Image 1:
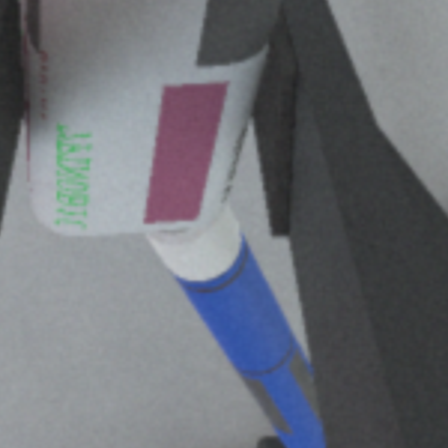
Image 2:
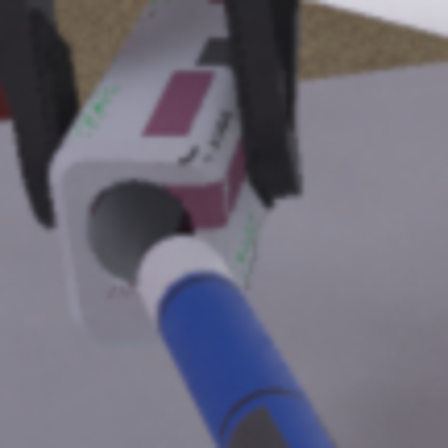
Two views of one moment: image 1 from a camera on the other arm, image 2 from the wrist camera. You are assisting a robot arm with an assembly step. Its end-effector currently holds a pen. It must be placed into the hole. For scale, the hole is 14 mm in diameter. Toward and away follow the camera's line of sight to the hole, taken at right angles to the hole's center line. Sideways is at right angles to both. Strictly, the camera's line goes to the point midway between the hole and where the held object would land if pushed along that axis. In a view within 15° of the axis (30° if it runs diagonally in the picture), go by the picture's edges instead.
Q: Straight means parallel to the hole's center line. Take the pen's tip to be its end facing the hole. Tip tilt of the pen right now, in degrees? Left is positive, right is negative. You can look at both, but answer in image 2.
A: +17°
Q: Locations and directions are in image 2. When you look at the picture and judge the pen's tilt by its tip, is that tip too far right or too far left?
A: The tip is too far left.
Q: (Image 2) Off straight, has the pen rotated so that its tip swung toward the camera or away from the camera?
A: Away from the camera
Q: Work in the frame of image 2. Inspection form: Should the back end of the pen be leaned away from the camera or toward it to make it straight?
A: The back end should be leaned 11° away from the camera.
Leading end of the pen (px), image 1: (176, 201)
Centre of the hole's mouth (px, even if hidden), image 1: (124, 150)
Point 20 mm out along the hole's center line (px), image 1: (115, 230)
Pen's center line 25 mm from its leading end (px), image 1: (223, 281)
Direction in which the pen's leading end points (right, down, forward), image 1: [-0.28, -0.54, -0.80]
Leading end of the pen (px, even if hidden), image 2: (181, 278)
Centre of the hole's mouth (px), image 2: (140, 235)
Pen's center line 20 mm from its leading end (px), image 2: (215, 339)
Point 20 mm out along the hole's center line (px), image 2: (111, 299)
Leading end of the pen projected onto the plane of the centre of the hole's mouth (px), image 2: (197, 236)
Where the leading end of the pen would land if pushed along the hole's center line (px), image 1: (187, 145)
